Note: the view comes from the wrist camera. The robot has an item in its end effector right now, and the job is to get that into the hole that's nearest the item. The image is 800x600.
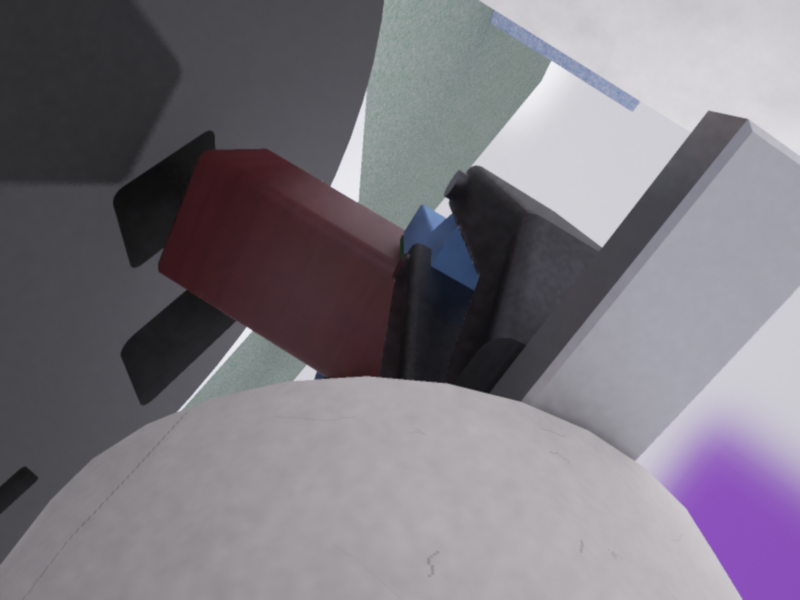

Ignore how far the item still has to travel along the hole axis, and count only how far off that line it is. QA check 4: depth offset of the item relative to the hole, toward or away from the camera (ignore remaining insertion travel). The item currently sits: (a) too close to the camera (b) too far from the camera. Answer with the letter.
a
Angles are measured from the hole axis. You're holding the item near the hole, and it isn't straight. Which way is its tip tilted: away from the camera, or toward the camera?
toward
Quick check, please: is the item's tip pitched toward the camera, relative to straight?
Yes
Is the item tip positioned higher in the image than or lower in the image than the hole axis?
higher
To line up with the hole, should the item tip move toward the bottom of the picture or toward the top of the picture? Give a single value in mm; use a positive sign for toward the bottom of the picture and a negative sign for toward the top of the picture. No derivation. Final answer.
5.1
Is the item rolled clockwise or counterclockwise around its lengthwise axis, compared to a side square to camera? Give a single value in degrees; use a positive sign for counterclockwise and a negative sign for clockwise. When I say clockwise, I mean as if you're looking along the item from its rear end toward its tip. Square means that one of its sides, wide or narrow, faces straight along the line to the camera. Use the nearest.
22
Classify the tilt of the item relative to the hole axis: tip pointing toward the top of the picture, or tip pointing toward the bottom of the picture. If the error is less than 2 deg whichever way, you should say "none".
down
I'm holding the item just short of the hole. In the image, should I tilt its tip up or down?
Up
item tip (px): x=214, y=206
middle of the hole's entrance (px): x=171, y=201
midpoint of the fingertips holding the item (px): x=389, y=307
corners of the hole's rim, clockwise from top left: x=110, y=195, x=214, y=125, x=218, y=205, x=132, y=272
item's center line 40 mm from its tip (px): x=360, y=294
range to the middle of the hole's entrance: 15.8 cm
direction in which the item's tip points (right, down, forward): [-0.85, -0.51, 0.10]
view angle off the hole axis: 60 deg
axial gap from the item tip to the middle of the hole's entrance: 14.4 mm
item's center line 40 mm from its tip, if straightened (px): x=350, y=306
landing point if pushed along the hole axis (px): x=167, y=171
